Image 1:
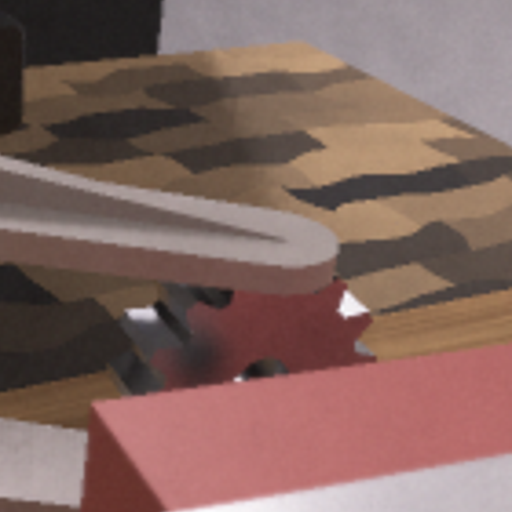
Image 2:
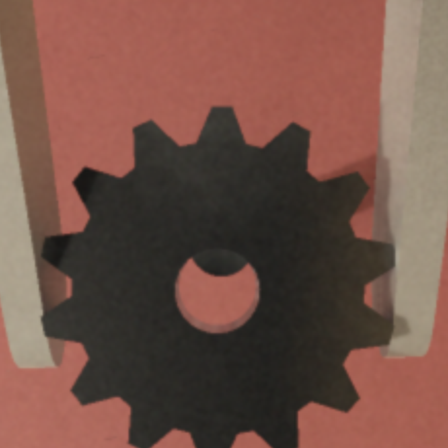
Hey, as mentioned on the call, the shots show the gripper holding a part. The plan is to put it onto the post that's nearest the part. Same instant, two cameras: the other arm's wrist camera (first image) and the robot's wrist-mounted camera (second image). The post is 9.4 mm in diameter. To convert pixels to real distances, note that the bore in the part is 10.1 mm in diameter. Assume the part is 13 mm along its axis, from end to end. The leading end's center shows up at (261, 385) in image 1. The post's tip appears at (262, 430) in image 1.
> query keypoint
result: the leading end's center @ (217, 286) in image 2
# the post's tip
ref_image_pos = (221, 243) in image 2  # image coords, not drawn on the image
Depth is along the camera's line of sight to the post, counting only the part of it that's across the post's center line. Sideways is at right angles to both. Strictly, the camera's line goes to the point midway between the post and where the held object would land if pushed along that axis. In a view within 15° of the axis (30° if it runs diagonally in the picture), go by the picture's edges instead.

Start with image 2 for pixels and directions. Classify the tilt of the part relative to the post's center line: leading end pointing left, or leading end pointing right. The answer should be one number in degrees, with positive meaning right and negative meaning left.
0
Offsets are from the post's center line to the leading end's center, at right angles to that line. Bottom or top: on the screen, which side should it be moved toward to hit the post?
top
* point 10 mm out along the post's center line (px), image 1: (234, 397)
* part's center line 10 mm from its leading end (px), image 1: (234, 355)
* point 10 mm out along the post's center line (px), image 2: (221, 244)
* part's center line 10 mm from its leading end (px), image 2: (217, 289)
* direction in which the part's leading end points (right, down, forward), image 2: [0.04, -0.14, 0.99]
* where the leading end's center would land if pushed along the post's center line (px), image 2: (217, 282)
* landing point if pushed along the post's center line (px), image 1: (294, 421)
